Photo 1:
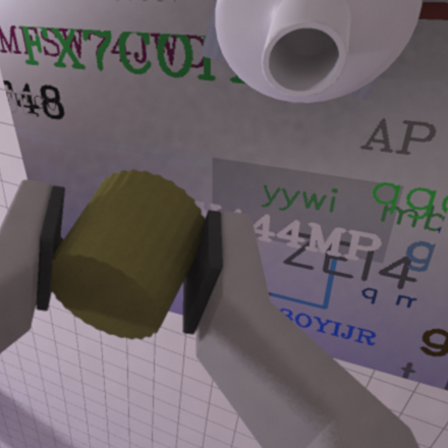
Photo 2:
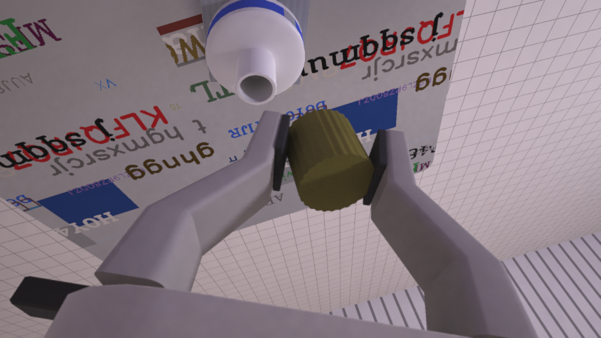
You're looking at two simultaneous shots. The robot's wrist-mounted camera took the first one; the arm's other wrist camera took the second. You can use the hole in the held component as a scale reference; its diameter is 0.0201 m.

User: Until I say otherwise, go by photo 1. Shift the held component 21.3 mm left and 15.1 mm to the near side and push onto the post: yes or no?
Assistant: No. That move goes the wrong way. Tilt the held component's back end 7.6° right and 7.1° to the near side, pivoting on its leading end. Move the held component 21.3 mm right and 15.1 mm to the near side. Then guide it straight on.

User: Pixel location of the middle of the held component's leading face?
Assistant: (150, 215)

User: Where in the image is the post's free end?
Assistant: (303, 60)

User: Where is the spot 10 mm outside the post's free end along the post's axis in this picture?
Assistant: (298, 82)

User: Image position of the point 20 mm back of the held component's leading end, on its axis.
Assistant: (107, 288)

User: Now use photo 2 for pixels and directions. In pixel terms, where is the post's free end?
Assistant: (256, 89)

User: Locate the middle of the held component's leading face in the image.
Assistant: (318, 138)

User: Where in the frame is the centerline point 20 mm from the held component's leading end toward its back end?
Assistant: (335, 178)

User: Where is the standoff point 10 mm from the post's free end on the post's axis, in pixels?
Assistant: (256, 103)

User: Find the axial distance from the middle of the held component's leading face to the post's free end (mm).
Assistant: 47.0 mm

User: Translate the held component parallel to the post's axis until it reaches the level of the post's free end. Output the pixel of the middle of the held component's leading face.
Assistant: (305, 60)

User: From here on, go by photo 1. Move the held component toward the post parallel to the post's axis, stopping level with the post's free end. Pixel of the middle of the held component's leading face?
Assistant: (197, 97)

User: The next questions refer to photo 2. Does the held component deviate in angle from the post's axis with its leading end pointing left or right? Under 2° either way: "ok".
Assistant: Left

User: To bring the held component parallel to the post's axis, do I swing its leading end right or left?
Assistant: Right
